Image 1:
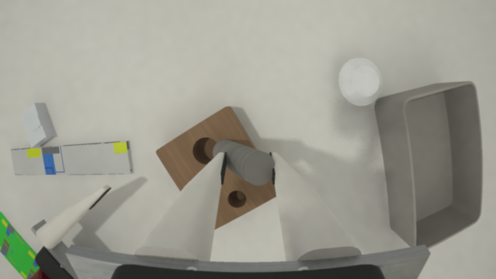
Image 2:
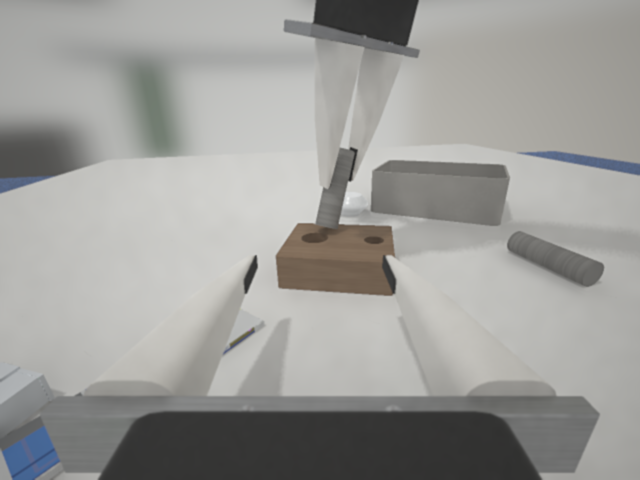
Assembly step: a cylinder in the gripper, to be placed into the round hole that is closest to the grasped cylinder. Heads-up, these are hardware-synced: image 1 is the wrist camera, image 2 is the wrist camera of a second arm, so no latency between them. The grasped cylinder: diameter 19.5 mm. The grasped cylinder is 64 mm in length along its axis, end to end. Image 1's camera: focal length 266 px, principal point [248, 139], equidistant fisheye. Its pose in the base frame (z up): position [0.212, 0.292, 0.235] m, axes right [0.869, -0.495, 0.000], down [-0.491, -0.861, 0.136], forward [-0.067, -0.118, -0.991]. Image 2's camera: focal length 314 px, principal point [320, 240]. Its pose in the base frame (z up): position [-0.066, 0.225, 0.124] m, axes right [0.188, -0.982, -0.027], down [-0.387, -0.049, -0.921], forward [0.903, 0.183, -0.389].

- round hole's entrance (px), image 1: [206, 151]
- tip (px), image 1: [224, 151]
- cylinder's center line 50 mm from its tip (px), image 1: [250, 164]
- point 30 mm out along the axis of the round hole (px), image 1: [199, 158]
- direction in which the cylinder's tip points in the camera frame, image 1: [-0.39, -0.10, 0.92]
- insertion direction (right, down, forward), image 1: [0.00, -0.14, 0.99]
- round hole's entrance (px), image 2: [314, 237]
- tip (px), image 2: [326, 226]
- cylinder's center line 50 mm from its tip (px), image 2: [339, 167]
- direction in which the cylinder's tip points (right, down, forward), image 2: [-0.21, 0.97, 0.08]
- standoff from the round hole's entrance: 4.9 mm
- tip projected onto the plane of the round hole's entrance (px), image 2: [326, 232]
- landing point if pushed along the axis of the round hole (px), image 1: [225, 150]

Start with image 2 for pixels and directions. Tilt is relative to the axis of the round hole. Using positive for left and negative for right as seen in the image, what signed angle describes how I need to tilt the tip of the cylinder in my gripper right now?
-14°

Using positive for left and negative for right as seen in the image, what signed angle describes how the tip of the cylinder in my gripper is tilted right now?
14°

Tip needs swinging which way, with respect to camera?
Away from the camera.

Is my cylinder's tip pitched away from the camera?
No.

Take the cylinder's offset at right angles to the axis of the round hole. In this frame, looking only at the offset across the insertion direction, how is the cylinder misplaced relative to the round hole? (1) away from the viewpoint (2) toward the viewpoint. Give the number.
1

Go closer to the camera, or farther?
Closer.

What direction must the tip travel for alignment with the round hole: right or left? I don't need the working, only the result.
left

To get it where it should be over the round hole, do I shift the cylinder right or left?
left
